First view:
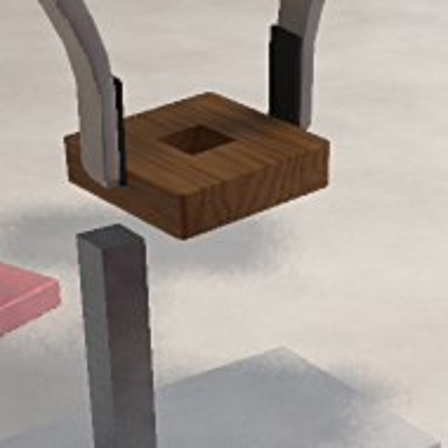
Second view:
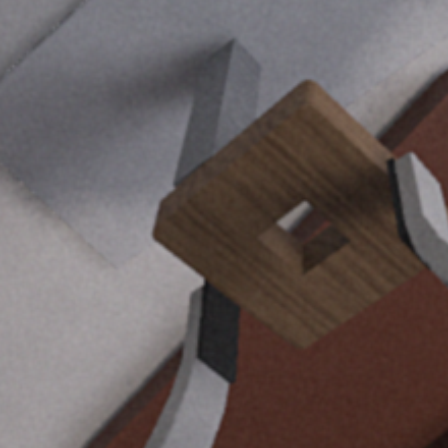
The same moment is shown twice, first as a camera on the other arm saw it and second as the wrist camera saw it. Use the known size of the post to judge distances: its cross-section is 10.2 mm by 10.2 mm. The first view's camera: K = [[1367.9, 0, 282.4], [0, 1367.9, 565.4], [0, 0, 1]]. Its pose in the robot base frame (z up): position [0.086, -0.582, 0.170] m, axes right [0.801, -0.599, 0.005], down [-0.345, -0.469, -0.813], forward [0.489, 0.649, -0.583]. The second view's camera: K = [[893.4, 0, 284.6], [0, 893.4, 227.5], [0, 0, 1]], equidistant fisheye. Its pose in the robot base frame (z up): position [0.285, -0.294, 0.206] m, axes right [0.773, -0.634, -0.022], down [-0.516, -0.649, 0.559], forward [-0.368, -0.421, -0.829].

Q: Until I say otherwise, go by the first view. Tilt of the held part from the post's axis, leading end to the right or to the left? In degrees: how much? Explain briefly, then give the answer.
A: Leading end at (198, 183)
10 mm back along its center line: (195, 133)
If it were straight, that would be at (196, 132)
The difference has a component of 0.9 px to the left
At about 5.17 px/mm, that's 0.9 / 5.17 = 0.2 mm
Its rear end leans asin(0.2 / 10) = 1° that way, so its leading end points to the right
=> right, 1°

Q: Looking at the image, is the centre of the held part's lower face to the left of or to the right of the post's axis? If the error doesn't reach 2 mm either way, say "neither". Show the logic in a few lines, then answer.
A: Leading end at (198, 183), post at (110, 236)
Gap along the axis ≈ 10.5 mm
Pushed straight on, it lands at (199, 233)
Its miss has a component of 89.4 px to the right
Scale that way ≈ 4.96 px/mm
Offset = 89.4 / 4.96 = 18.0 mm
=> right

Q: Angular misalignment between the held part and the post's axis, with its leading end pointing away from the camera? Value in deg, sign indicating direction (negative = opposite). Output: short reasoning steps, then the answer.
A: Leading end at (198, 183)
10 mm back along its center line: (195, 133)
If it were straight, that would be at (196, 132)
The difference has a component of 0.9 px nearer to the camera
At about 1.69 px/mm, that's 0.9 / 1.69 = 0.5 mm
Its rear end leans asin(0.5 / 10) = 3° that way, so its leading end points further from the camera
=> +3

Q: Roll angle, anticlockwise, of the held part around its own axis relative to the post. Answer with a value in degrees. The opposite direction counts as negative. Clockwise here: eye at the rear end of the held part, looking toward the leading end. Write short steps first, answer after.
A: Across its leading end, its midline runs from (120, 210) to (270, 157)
Matched to the post, that would run from (116, 207) to (274, 160)
So it's rolled about 5° anticlockwise
=> +5

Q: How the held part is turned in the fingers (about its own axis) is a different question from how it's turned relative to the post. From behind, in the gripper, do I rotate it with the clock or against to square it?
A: with

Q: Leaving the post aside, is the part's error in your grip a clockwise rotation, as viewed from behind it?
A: No
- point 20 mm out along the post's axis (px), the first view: (103, 137)
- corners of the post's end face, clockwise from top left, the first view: (75, 234), (118, 223), (145, 238), (101, 250)
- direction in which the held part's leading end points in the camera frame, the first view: [0.01, 0.78, 0.63]
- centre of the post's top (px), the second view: (210, 188)
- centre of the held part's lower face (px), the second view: (304, 209)
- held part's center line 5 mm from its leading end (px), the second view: (304, 226)
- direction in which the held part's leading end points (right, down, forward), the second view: [0.03, -0.60, 0.80]
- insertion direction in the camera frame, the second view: [0.02, -0.56, 0.83]
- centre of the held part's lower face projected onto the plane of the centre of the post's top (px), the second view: (304, 178)

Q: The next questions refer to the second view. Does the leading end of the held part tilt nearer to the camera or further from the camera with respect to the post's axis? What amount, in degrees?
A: nearer, 3°
